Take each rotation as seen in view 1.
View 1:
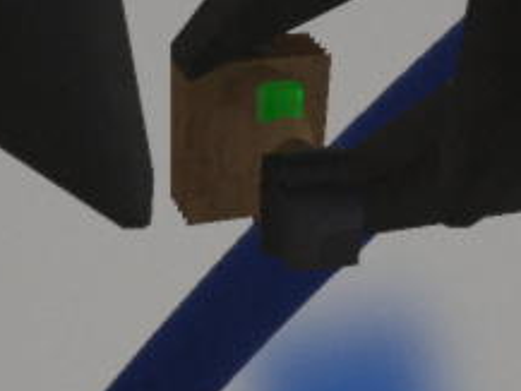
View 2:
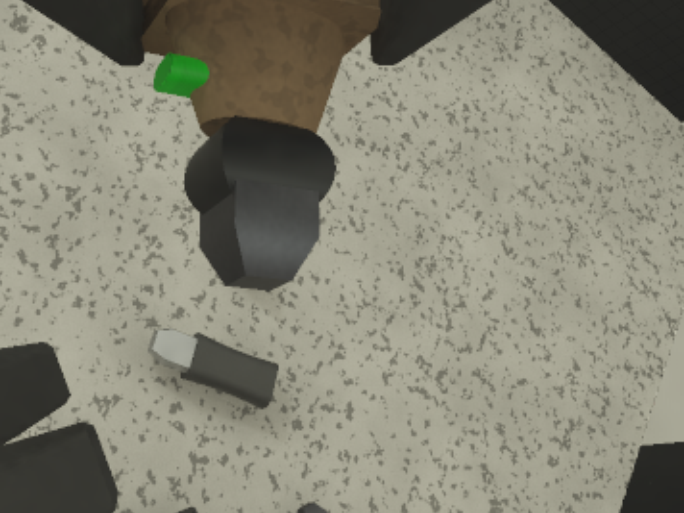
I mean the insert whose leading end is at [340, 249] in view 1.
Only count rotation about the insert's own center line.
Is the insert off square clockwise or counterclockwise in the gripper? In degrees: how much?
clockwise, 25.1°
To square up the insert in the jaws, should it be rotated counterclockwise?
yes
